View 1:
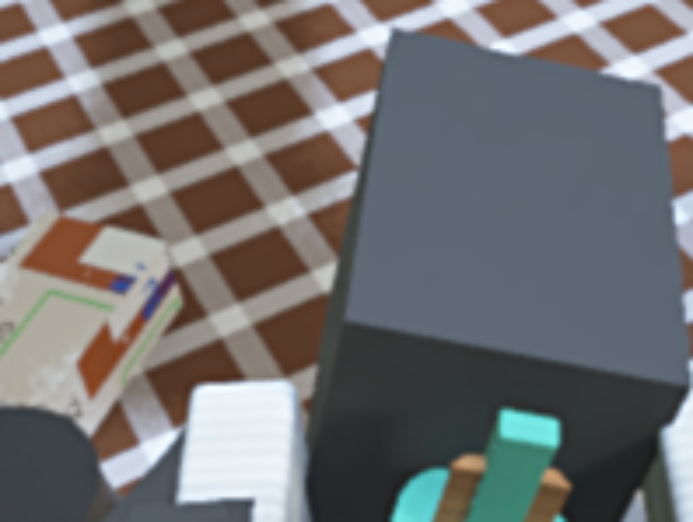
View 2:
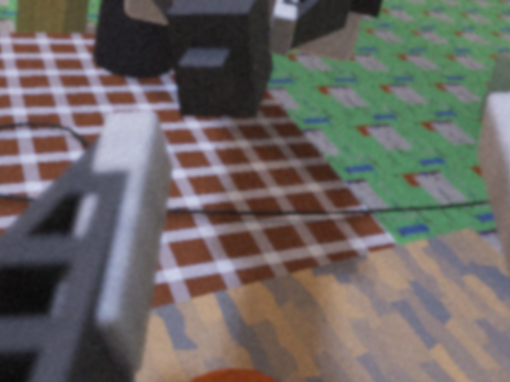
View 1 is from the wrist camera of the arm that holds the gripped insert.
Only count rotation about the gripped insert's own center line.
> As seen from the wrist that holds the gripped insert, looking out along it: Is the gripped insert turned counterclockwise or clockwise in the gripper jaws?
Clockwise
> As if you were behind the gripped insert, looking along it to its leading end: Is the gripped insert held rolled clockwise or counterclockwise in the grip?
Clockwise
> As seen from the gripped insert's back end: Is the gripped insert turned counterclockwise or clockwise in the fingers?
Clockwise
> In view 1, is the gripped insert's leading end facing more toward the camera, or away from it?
Away
